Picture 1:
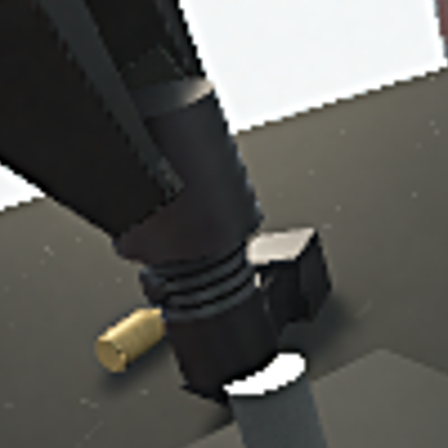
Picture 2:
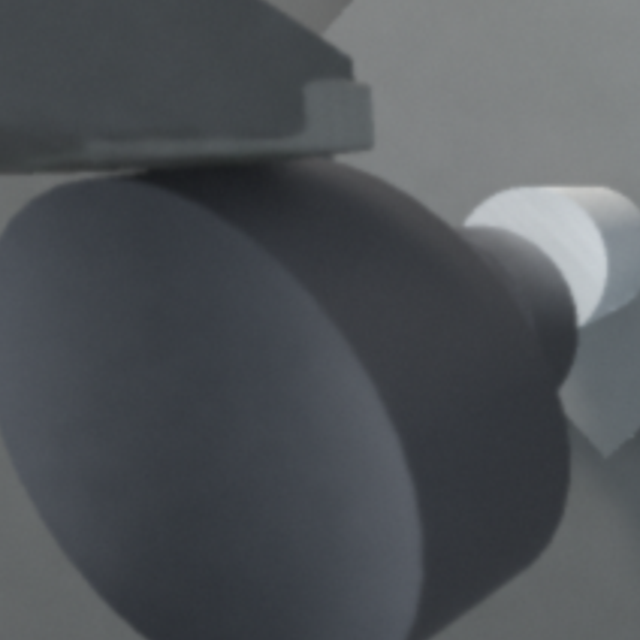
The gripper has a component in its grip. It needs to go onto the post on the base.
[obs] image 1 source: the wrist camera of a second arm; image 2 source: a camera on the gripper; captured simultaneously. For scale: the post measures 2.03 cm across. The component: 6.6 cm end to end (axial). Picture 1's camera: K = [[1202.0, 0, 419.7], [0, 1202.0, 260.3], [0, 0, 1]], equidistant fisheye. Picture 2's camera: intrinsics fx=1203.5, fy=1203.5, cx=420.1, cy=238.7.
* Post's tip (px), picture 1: [263, 373]
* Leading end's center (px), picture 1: [232, 363]
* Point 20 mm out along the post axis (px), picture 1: [242, 300]
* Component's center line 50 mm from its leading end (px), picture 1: [166, 169]
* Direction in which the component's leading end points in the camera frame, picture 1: [0.25, 0.90, 0.35]
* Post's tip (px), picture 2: [528, 266]
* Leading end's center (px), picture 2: [480, 325]
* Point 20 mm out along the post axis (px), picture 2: [483, 277]
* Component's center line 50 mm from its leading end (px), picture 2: [290, 396]
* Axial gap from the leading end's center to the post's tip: 7.2 mm
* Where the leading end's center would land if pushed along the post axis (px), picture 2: [496, 319]
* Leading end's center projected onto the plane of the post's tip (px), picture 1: [240, 389]
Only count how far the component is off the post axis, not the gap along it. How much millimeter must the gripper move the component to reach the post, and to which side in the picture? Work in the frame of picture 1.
6.6 mm to the right
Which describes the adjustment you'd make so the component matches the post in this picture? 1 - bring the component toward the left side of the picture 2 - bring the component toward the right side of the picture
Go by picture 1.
2
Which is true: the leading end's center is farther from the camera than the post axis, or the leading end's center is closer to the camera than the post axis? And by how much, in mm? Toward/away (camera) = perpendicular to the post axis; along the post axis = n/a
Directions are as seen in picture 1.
Closer, 5.0 mm
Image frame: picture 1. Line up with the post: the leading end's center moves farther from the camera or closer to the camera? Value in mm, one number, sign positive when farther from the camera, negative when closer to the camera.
5.0
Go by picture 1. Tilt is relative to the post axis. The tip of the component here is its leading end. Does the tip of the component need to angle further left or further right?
Further left
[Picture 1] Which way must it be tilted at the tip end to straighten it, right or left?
left
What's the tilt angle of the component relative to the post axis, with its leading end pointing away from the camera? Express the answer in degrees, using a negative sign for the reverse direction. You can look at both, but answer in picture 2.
-2
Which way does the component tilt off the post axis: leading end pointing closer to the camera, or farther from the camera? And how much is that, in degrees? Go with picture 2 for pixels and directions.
Closer, 2°
